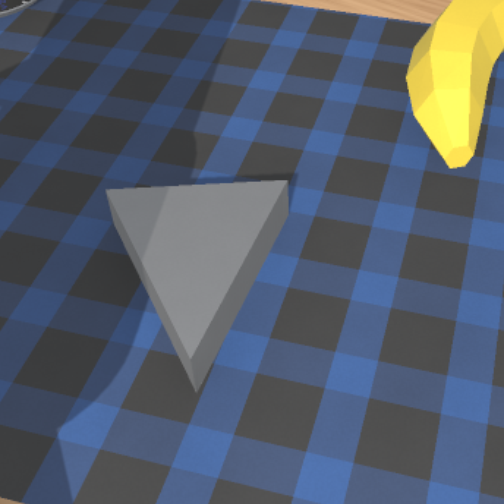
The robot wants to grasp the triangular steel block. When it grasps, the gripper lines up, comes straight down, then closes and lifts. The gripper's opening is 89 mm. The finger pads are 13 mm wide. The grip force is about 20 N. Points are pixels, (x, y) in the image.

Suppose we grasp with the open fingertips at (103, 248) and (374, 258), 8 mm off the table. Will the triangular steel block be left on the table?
No.
